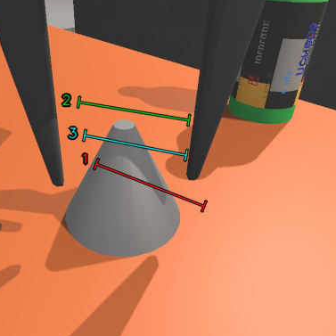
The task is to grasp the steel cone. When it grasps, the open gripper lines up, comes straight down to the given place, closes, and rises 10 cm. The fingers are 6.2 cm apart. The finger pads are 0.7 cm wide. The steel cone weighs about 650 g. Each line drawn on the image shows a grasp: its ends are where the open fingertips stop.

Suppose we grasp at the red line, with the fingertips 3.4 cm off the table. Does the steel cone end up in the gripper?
No.
